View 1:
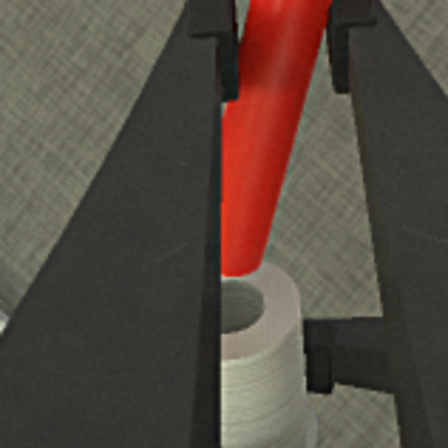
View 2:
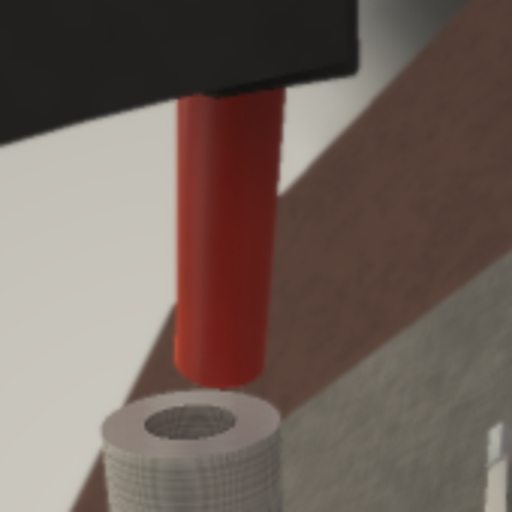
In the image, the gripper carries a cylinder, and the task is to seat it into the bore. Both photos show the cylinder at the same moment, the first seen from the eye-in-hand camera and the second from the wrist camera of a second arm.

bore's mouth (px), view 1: [229, 305]
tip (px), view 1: [227, 256]
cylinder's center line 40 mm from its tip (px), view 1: [278, 49]
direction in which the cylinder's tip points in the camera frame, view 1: [-0.23, 0.86, 0.47]
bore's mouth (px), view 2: [190, 421]
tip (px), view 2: [220, 367]
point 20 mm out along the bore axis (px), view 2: [179, 267]
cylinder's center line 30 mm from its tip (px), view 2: [229, 133]
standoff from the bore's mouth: 7 mm
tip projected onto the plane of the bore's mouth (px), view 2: [223, 416]
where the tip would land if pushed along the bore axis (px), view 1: [230, 286]
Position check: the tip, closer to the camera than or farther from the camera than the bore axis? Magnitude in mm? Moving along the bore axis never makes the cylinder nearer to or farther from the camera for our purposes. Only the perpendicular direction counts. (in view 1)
farther, 4 mm
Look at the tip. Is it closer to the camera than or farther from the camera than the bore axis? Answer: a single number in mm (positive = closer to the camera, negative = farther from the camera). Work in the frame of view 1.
-4
